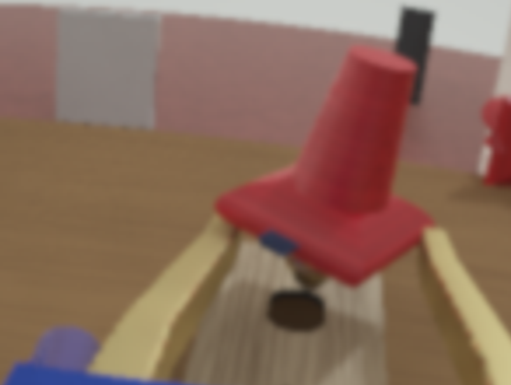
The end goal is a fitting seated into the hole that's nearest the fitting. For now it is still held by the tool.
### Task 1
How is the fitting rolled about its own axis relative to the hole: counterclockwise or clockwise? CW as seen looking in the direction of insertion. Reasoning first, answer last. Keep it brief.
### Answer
Across its leading end, its midline runs from [300, 276] to [320, 286]
Matched to the hole, that would run from [299, 278] to [321, 284]
So it's rolled about 28° clockwise
=> clockwise

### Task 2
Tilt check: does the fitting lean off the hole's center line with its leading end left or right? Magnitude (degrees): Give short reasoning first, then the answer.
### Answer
Leading end at [310, 281]
50 mm back along its center line: [358, 133]
If it were straight, that would be at [331, 128]
The difference has a component of 27.0 px right
At about 3.54 px/mm, that's 27.0 / 3.54 = 7.6 mm
Its top leans asin(7.6 / 50) = 9° that way, so its leading end points left
=> left, 9°

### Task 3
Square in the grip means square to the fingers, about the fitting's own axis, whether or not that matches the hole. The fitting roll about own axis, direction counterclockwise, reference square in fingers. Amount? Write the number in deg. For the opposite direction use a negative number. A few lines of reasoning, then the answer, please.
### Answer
Across its leading end, its midline runs from [300, 276] to [320, 286]
Square in the fingers, that would run from [299, 278] to [321, 284]
So it's rolled about 28° clockwise
=> -28

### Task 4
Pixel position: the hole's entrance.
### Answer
[296, 309]

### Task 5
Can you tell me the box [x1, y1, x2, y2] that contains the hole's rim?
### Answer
[266, 288, 326, 332]

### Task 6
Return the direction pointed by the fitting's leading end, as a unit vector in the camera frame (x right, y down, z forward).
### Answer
[-0.26, 0.79, 0.55]

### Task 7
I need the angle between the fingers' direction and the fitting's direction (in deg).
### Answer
90°

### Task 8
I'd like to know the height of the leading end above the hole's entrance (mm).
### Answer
10.8 mm

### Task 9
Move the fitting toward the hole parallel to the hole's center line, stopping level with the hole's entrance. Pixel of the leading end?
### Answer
[306, 310]
